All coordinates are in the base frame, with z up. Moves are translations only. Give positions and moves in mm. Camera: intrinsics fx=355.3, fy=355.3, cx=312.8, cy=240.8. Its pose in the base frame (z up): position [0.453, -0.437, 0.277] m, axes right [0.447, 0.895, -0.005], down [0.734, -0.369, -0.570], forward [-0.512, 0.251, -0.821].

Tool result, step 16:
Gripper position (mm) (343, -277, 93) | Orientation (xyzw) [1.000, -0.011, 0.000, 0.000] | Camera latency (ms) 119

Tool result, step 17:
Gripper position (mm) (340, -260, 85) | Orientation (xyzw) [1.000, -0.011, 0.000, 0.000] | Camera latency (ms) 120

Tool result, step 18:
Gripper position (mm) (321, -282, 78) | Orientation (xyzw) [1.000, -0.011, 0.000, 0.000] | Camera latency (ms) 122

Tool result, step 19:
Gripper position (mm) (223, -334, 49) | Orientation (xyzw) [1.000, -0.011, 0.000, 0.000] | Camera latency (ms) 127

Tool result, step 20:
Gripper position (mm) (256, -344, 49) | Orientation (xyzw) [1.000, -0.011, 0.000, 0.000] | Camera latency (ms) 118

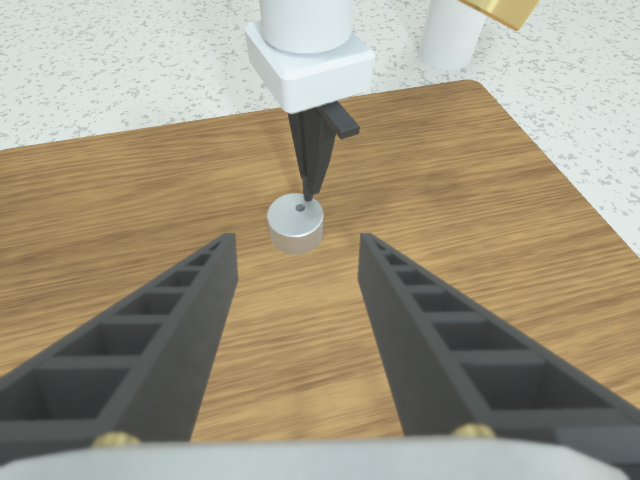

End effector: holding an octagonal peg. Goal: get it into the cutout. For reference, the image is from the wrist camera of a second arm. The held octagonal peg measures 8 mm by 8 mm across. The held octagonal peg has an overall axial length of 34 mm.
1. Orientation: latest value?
[1.000, -0.011, 0.000, 0.000]
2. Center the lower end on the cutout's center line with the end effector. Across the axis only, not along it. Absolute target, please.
(262, -355, 49)
